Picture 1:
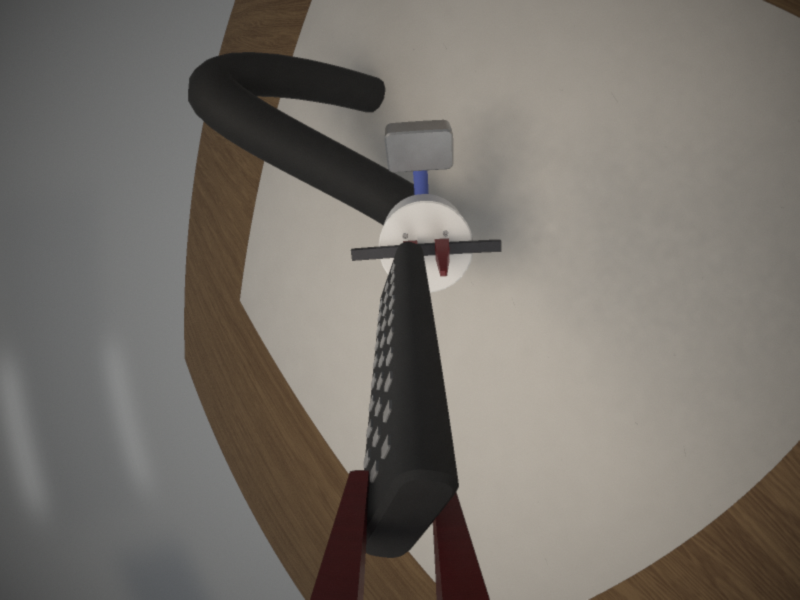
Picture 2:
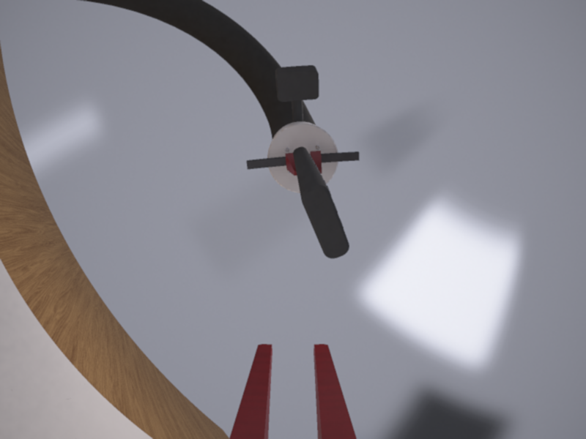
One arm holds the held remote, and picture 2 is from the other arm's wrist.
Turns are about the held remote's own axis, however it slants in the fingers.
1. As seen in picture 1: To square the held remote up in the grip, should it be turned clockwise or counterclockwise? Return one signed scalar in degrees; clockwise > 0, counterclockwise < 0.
-18
